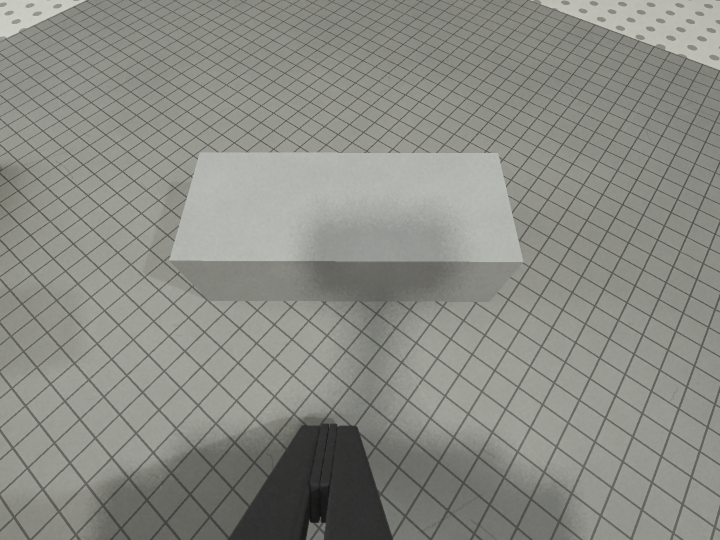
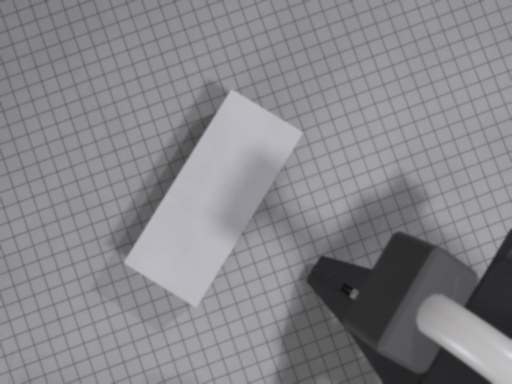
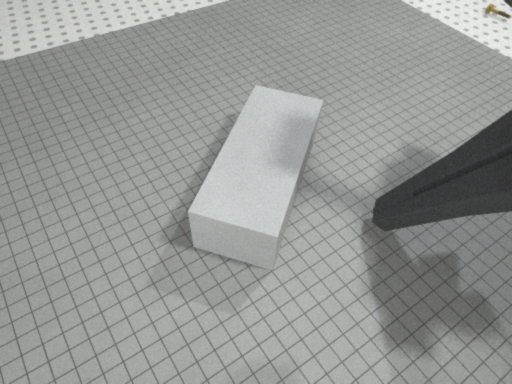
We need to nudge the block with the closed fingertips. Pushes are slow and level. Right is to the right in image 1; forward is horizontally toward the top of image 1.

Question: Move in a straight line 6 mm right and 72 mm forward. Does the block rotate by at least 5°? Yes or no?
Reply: No
